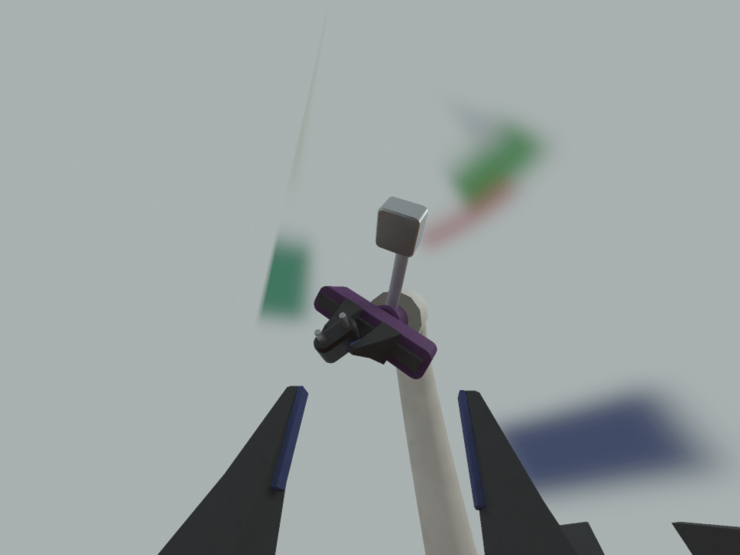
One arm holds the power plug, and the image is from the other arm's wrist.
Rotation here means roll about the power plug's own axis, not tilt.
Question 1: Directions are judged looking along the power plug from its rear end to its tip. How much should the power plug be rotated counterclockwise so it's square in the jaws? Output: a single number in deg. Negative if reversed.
-18

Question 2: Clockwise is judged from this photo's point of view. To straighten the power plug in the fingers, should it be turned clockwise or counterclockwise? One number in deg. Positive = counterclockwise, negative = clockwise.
18

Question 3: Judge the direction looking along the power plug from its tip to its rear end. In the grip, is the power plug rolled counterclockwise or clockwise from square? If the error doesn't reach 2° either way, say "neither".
Clockwise

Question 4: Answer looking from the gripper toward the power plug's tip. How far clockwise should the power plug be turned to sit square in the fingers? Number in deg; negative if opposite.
18

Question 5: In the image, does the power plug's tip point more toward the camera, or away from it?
Toward
